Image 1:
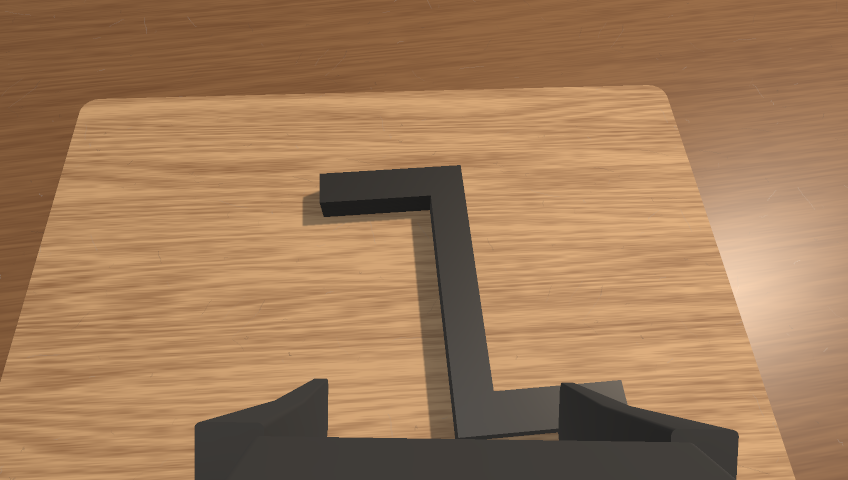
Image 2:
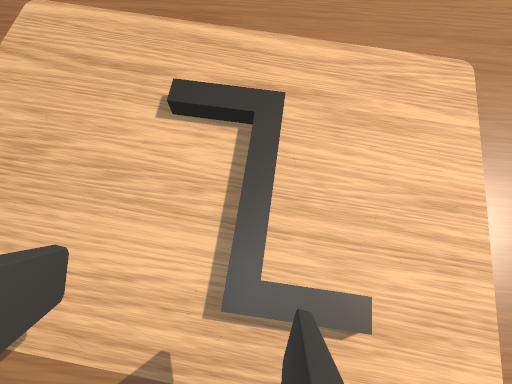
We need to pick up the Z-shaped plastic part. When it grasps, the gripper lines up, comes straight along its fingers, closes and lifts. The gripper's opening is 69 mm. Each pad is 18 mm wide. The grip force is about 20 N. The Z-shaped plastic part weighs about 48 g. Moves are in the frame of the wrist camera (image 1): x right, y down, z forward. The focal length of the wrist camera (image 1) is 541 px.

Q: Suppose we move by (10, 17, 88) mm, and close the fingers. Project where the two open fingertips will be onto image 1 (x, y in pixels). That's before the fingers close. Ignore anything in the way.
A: (382, 384) and (532, 387)

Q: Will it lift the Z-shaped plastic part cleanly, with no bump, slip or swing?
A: No

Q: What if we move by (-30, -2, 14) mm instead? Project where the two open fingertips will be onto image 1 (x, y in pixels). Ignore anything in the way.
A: (243, 388) and (456, 392)

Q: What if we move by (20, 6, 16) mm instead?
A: (399, 410) and (608, 413)

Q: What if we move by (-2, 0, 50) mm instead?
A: (346, 367) and (522, 370)

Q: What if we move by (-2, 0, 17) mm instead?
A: (331, 391) and (540, 394)

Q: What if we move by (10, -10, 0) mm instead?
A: (363, 372) and (593, 376)

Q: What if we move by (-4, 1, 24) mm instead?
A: (329, 388) and (530, 391)
